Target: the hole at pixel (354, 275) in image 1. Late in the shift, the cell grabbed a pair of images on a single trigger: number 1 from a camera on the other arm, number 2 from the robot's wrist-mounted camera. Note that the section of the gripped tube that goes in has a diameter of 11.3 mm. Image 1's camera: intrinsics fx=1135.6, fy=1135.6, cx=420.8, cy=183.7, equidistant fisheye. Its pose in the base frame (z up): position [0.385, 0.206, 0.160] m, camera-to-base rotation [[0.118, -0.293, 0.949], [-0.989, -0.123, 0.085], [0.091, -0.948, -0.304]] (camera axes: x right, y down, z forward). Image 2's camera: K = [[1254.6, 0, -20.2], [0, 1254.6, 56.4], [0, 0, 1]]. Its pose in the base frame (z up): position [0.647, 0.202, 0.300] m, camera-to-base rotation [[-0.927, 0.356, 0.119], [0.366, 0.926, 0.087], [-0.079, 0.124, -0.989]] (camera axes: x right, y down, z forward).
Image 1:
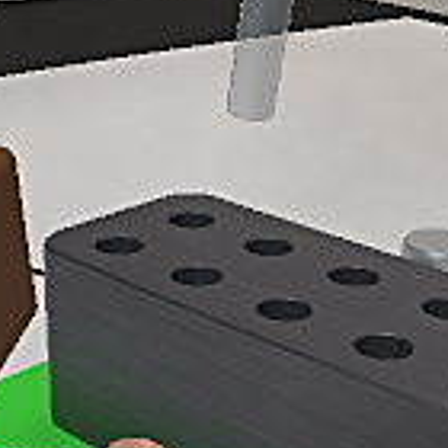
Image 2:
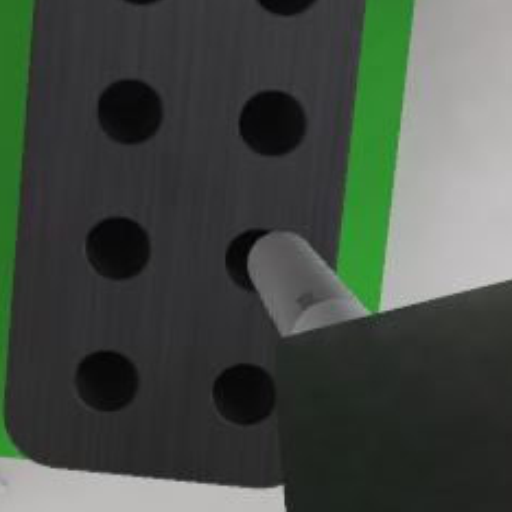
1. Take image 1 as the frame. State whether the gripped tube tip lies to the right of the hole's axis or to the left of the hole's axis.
Left
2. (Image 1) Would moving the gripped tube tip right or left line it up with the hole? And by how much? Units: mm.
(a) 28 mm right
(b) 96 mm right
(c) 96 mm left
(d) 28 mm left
a
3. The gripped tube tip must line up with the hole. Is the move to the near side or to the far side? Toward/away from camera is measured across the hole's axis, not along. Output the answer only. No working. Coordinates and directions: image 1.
Far side
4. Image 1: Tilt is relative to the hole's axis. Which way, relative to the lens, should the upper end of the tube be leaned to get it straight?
Away from the lens
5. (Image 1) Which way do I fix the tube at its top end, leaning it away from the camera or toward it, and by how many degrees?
Away from the camera, 2°
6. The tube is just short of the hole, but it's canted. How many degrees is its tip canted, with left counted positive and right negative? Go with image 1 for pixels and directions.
+5°
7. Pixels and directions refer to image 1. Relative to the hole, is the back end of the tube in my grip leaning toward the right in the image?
Yes
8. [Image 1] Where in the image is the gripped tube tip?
x=249, y=114
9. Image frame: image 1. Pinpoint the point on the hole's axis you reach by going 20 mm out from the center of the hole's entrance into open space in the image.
x=359, y=202
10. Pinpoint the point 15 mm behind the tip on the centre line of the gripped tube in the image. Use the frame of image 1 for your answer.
x=259, y=53
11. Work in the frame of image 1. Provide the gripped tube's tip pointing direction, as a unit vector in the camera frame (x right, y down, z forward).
[-0.19, 0.93, 0.32]
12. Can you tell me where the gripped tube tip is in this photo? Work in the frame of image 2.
x=281, y=263
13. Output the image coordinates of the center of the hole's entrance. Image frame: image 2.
x=129, y=112
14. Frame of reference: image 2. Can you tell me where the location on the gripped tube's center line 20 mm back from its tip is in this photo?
x=298, y=288
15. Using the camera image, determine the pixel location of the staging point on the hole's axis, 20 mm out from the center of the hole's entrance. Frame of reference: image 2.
x=133, y=130
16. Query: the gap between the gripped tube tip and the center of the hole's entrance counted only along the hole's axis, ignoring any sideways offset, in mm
44
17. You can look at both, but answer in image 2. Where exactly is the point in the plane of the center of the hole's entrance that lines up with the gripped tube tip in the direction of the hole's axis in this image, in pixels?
x=247, y=202
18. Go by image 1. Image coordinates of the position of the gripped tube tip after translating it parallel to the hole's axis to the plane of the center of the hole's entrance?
x=242, y=285
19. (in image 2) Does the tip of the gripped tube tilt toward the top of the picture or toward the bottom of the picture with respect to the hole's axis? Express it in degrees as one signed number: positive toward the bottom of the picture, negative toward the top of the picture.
6
